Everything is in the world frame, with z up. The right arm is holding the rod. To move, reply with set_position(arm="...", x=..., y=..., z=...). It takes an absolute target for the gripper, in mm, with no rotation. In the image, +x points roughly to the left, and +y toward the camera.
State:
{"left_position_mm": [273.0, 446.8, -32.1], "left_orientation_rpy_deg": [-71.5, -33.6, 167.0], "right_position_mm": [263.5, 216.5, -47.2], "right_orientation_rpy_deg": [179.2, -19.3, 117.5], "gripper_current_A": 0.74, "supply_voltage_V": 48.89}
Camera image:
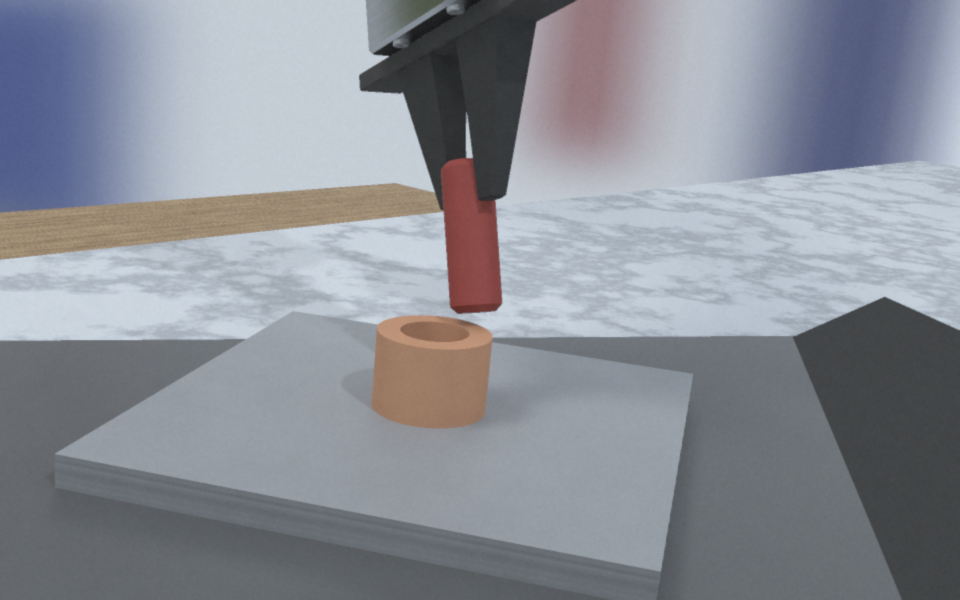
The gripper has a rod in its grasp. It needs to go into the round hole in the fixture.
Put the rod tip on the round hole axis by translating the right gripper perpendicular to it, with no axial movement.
set_position(arm="right", x=275.4, y=226.1, z=-47.2)

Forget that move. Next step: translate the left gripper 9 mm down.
set_position(arm="left", x=273.0, y=446.8, z=-41.1)
